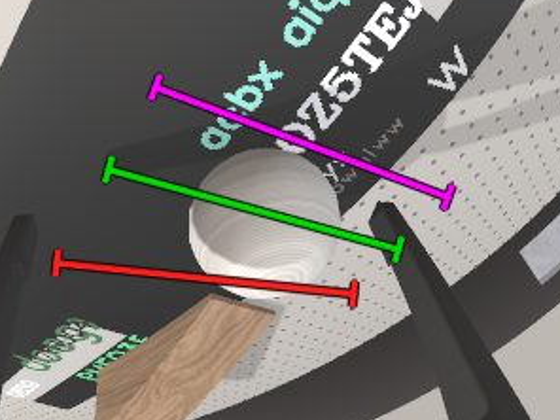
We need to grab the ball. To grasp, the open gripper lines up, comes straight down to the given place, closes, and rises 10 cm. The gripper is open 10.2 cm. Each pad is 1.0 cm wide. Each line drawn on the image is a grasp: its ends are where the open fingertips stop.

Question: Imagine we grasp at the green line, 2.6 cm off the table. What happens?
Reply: It's held firmly, and lifts cleanly.
